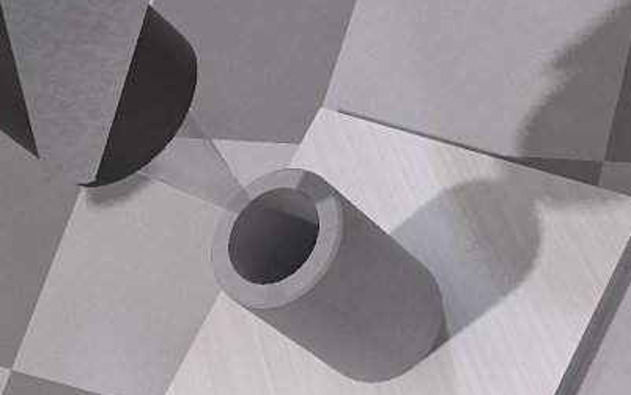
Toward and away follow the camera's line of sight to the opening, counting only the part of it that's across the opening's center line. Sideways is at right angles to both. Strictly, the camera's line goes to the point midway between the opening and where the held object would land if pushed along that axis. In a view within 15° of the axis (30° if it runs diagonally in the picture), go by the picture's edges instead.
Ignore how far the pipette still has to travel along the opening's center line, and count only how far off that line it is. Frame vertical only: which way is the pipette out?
Toward the top
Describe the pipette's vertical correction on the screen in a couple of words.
Move it down
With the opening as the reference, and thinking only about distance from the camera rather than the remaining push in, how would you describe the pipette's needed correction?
Closer to the camera
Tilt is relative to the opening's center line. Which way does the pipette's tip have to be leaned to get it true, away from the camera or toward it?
Away
